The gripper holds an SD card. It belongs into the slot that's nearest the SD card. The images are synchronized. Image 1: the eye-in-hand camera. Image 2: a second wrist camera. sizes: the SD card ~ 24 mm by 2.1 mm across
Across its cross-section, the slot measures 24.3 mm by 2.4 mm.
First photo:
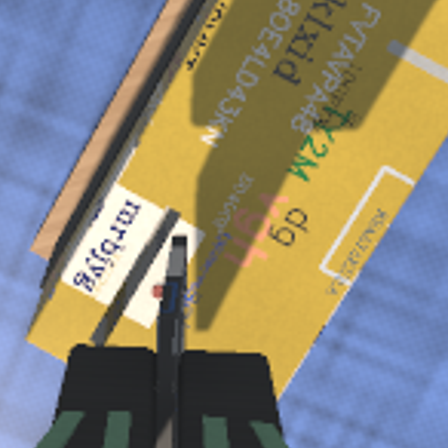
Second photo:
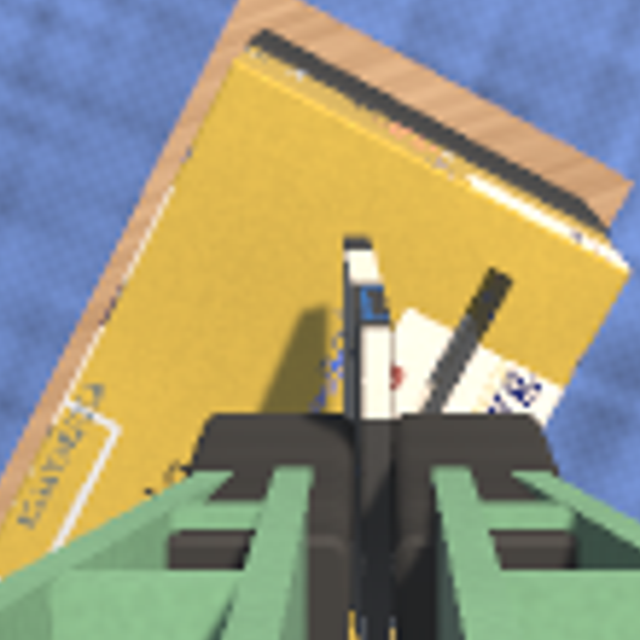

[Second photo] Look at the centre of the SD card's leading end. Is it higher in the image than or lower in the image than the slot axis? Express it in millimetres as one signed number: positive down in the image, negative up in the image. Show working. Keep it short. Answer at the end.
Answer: Leading end at (356, 381), slot at (433, 397)
Gap along the axis ≈ 6.7 mm
Pushed straight in, it lands at (357, 364)
Its miss has a component of 33.3 px up in the image
Scale that way ≈ 11.47 px/mm
Offset = 33.3 / 11.47 = 2.9 mm
Answer: -2.9

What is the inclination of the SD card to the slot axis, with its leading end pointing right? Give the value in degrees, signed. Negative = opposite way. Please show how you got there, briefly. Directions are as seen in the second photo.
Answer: Leading end at (356, 381)
30 mm back along its center line: (374, 496)
If it were straight, that would be at (349, 482)
The difference has a component of 25.3 px right
At about 15.1 px/mm, that's 25.3 / 15.1 = 1.7 mm
Its back end leans asin(1.7 / 30) = 3° that way, so its leading end points left
Answer: -3

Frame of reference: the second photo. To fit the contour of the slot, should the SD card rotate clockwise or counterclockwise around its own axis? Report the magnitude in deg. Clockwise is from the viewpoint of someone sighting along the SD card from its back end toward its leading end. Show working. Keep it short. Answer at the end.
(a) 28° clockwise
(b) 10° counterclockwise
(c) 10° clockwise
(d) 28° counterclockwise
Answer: Across its leading end, its midline runs from (343, 381) to (369, 381)
Matched to the slot, that would run from (344, 376) to (367, 387)
So it's rolled about 28° counterclockwise
Answer: a

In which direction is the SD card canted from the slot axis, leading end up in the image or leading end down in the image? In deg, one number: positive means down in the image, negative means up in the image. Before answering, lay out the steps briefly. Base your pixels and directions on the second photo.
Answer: Leading end at (356, 381)
30 mm back along its center line: (374, 496)
If it were straight, that would be at (349, 482)
The difference has a component of 13.9 px down in the image
At about 14.51 px/mm, that's 13.9 / 14.51 = 1.0 mm
Its back end leans asin(1.0 / 30) = 2° that way, so its leading end points up in the image
Answer: -2
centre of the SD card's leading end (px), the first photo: (178, 316)
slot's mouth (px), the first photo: (134, 278)
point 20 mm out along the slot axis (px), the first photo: (128, 333)
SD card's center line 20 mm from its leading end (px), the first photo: (170, 375)
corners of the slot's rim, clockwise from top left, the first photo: (167, 205), (181, 213), (102, 348), (88, 340)
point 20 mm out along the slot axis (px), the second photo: (440, 459)
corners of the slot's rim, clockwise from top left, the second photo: (490, 266), (515, 279), (379, 524), (354, 511)
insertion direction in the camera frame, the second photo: [0.01, -0.27, 0.96]
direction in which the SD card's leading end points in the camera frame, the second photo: [-0.05, -0.30, 0.95]
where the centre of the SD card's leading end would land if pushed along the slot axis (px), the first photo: (178, 298)
